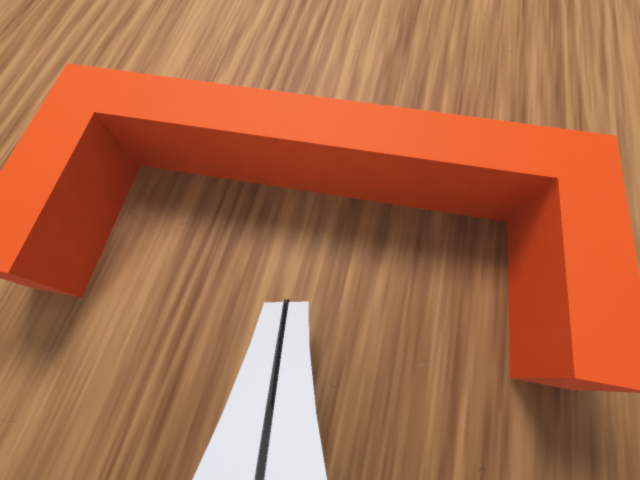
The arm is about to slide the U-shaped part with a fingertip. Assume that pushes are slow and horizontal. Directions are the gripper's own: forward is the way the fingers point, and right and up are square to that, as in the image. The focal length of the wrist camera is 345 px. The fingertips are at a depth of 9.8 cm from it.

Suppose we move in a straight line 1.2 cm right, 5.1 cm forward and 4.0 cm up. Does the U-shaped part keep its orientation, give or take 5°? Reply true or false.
true
